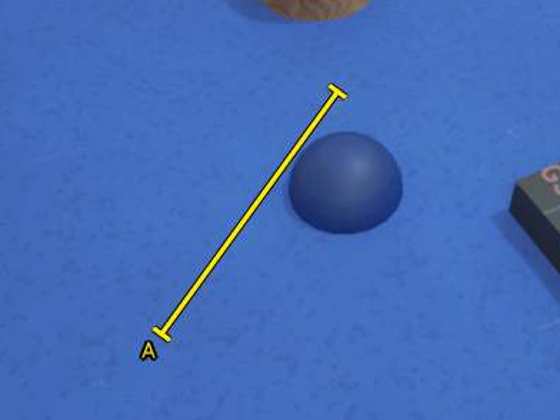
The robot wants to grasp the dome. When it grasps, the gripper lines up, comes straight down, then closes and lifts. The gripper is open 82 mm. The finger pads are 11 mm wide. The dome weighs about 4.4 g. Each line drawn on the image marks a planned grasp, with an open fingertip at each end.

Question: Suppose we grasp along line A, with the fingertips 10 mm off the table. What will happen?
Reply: It slips out as the fingers close.
